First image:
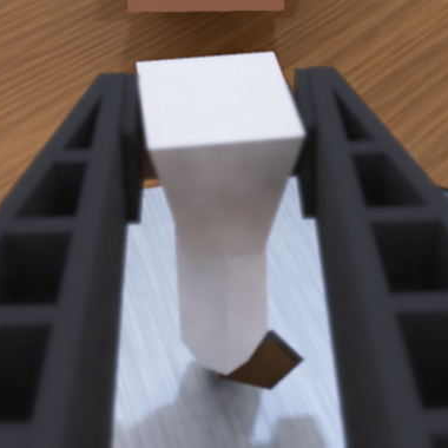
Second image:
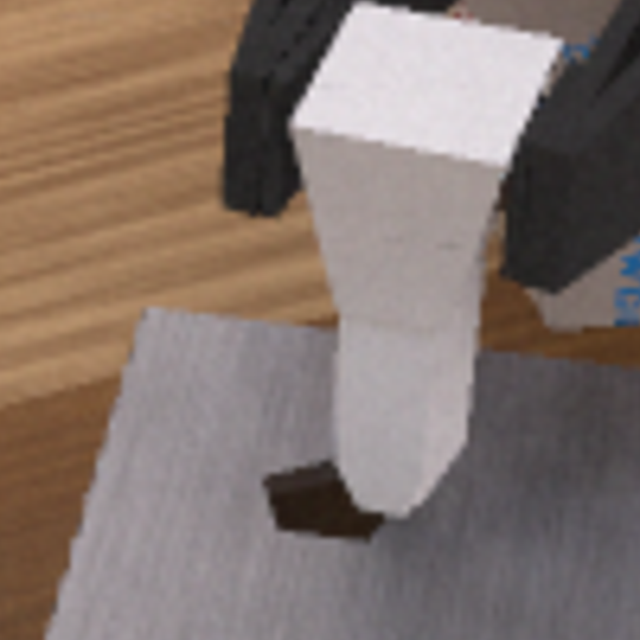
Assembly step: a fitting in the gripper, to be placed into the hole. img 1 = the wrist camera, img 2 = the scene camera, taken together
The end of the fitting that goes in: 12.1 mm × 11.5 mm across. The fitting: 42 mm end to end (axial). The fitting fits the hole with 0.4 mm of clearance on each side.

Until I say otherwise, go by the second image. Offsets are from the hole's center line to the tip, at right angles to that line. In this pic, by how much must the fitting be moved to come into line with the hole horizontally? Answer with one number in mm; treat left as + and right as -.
+5 mm

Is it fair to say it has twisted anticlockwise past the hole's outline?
No

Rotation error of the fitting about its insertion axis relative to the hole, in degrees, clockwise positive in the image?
+7

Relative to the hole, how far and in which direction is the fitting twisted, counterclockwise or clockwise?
It's twisted 7° clockwise.
